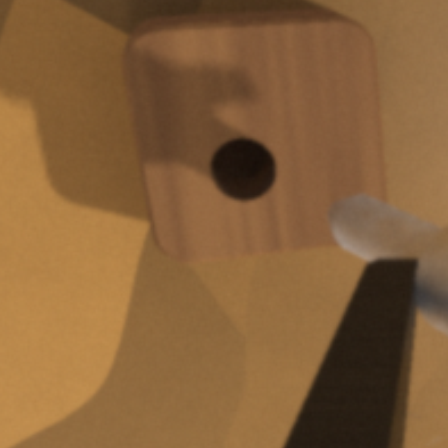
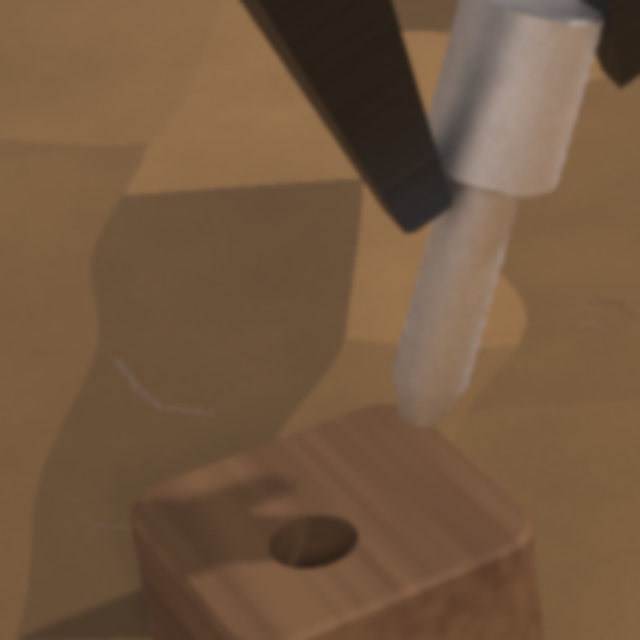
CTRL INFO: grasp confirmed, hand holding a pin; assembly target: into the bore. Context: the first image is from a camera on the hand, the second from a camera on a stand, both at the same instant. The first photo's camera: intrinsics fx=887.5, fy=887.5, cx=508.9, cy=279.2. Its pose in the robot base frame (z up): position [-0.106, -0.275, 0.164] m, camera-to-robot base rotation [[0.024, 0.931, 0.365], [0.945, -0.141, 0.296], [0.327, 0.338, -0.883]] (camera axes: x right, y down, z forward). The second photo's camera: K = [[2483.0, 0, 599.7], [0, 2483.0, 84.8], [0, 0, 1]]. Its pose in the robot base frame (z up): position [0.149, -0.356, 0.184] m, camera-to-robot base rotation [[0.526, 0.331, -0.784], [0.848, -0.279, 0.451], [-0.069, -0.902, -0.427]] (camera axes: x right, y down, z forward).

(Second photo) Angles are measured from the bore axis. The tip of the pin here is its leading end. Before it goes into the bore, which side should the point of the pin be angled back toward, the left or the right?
It should be angled back toward the right.
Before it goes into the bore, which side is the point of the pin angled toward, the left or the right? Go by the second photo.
It's angled toward the left.
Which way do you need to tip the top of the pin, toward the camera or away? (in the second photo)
toward
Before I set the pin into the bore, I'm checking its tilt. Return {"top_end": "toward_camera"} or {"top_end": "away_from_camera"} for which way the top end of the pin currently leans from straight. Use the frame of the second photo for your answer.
{"top_end": "away_from_camera"}
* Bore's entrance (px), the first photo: (243, 169)
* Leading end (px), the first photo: (340, 213)
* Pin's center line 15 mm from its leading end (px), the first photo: (395, 240)
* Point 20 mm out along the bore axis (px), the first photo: (252, 202)
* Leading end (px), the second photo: (418, 417)
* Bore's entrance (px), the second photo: (313, 541)
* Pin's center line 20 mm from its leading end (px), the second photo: (463, 255)
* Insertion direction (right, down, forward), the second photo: [0.07, 0.90, 0.43]
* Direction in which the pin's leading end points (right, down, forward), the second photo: [-0.27, 0.93, 0.27]
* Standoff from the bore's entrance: 14.2 mm
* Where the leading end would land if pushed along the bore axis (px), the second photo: (431, 521)
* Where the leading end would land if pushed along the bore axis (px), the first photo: (326, 190)
